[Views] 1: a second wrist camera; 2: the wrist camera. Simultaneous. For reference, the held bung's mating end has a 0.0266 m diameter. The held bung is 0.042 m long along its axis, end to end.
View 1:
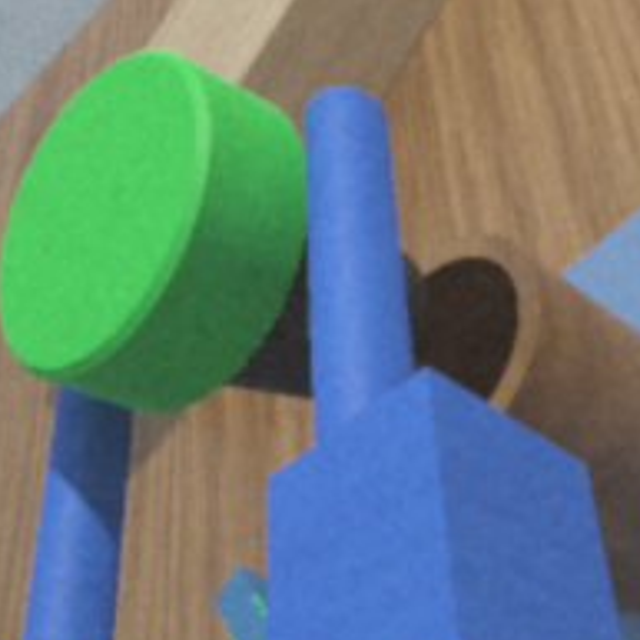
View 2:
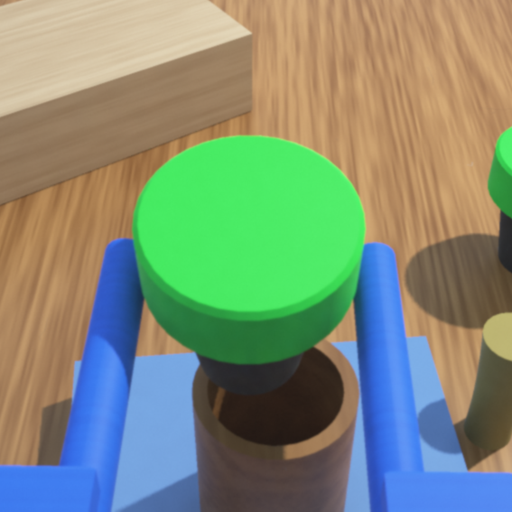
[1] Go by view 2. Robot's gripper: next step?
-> Swing the held bung's tail end 11° away from the camera, pivoting on its tip. Move the held bung 5.3 mm right and 5.0 mm towards the camera. Then push it straight in.
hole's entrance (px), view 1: (434, 355)
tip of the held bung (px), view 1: (364, 324)
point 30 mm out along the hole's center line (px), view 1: (246, 238)
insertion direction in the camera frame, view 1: [0.76, 0.48, 0.44]
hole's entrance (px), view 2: (275, 388)
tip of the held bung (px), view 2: (249, 347)
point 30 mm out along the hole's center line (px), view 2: (278, 281)
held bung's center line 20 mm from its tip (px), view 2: (249, 292)
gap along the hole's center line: 6.3 mm
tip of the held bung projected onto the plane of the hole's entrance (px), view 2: (249, 368)
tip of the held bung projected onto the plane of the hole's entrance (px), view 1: (400, 346)
